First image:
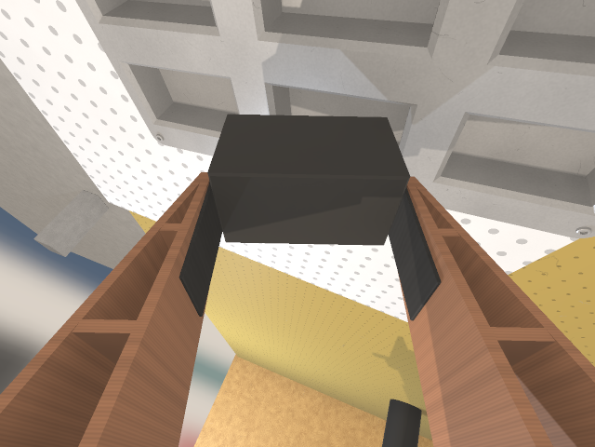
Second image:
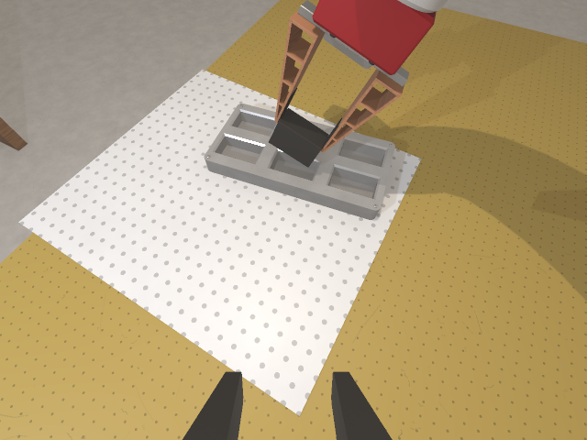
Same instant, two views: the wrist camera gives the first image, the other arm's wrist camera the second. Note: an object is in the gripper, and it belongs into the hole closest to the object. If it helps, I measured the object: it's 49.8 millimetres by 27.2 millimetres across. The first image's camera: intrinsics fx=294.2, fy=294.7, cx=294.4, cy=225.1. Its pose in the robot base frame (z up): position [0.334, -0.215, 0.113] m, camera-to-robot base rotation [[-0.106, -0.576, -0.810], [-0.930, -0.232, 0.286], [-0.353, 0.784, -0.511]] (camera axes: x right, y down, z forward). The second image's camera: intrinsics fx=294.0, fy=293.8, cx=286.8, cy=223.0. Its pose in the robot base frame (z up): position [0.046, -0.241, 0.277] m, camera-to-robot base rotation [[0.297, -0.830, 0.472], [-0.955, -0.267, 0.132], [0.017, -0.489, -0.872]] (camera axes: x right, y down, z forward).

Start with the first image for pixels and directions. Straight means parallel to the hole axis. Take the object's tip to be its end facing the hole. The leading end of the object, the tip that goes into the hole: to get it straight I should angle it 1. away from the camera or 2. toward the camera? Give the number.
2
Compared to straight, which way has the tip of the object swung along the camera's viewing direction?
Away from the camera
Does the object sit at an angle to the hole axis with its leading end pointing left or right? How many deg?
Left, 16.2°
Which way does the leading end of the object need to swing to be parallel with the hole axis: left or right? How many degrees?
Right, 16.2°
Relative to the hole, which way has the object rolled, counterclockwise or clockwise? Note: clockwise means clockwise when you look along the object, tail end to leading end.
Clockwise
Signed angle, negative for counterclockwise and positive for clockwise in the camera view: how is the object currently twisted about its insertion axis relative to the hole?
3.2°
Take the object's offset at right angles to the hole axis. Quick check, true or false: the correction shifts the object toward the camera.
False
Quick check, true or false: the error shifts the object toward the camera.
True
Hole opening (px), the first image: (333, 131)
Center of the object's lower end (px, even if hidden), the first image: (305, 151)
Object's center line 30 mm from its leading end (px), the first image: (306, 213)
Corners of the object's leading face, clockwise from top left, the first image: (229, 115), (384, 118), (368, 182), (240, 179)
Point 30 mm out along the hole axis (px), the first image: (308, 186)
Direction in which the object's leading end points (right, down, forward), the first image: [0.01, -0.74, 0.67]
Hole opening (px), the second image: (294, 164)
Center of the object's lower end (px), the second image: (292, 148)
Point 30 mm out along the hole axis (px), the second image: (295, 144)
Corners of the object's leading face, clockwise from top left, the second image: (278, 129), (315, 153), (307, 167), (268, 142)
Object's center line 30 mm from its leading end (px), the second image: (304, 128)
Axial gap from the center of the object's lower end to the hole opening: 19.2 mm
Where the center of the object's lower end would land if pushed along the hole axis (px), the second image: (292, 160)
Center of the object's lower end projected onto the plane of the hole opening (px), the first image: (322, 118)
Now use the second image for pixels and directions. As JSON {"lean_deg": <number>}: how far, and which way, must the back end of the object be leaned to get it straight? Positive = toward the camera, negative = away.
{"lean_deg": 1.5}
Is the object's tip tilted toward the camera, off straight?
Yes.
